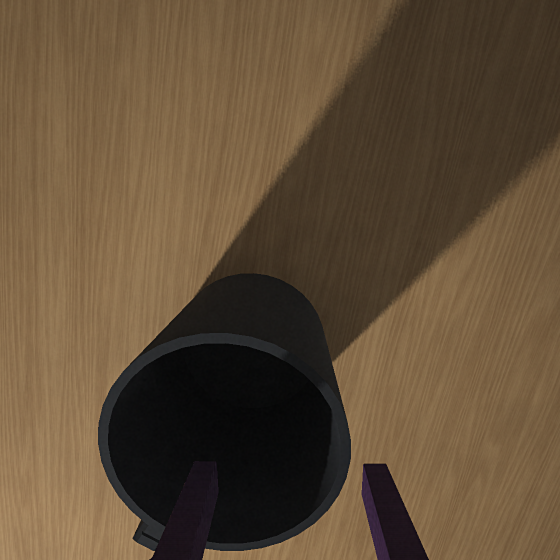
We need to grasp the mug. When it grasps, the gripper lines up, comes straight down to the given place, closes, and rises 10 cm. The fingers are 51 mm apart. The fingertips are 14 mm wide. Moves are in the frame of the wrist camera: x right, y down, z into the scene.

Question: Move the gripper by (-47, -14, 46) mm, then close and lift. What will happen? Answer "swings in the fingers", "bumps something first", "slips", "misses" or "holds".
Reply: holds

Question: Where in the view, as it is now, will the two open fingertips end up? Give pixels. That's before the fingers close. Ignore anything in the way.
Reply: (138, 394) and (242, 395)

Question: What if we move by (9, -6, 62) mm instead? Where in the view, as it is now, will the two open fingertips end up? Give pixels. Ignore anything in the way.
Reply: (256, 399) and (351, 400)

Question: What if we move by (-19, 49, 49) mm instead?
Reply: (198, 519) and (300, 520)
